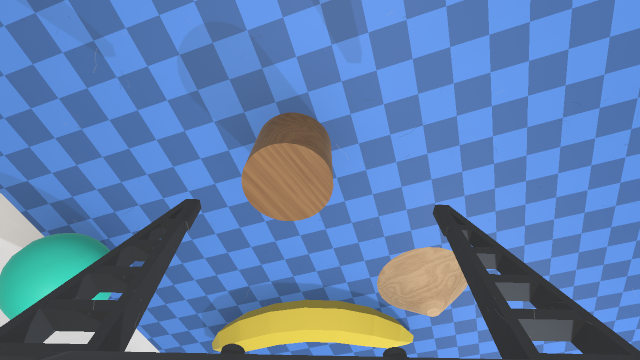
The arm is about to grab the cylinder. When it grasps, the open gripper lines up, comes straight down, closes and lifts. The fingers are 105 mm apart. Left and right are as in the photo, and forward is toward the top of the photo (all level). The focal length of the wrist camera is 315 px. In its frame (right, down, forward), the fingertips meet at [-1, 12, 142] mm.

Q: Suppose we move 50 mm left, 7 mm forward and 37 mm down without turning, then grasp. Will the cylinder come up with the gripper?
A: No.
